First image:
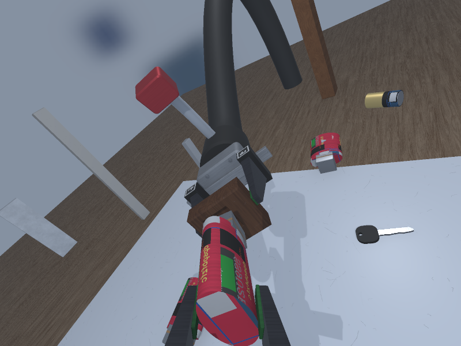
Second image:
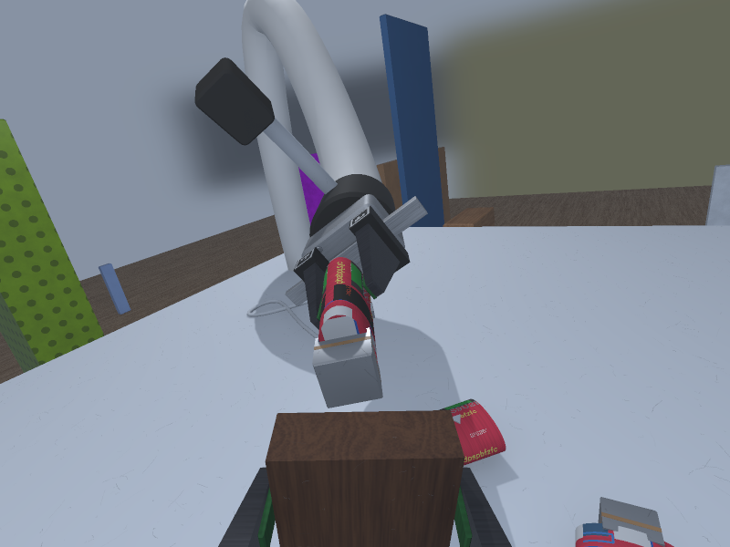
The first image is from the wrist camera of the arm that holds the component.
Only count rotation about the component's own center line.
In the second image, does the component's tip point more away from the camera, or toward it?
Toward
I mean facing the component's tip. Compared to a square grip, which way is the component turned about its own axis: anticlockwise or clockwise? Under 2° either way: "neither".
Clockwise
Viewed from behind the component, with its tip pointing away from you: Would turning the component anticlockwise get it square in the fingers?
No
